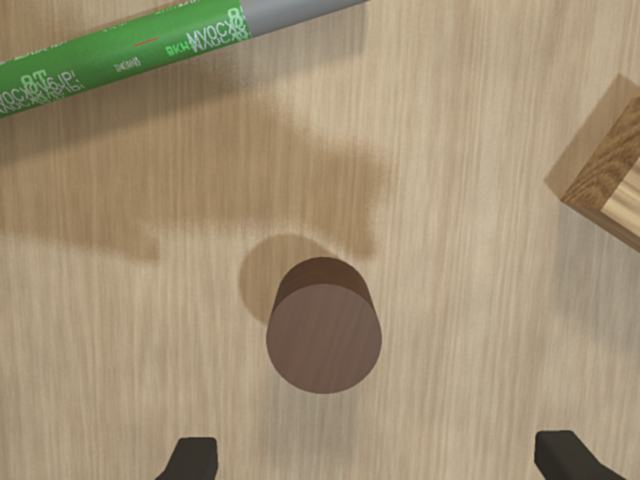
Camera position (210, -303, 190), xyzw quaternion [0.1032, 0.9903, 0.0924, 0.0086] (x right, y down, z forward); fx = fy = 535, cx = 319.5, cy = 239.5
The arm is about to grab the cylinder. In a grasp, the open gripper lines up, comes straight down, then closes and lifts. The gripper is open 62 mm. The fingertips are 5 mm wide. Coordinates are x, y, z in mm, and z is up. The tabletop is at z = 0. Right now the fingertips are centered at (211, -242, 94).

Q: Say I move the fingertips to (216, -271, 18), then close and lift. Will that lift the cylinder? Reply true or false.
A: false

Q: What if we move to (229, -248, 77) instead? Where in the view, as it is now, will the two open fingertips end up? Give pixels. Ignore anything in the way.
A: (152, 402) and (424, 397)

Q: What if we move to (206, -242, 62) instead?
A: (263, 375) and (505, 370)

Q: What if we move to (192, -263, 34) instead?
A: (301, 263) and (509, 259)
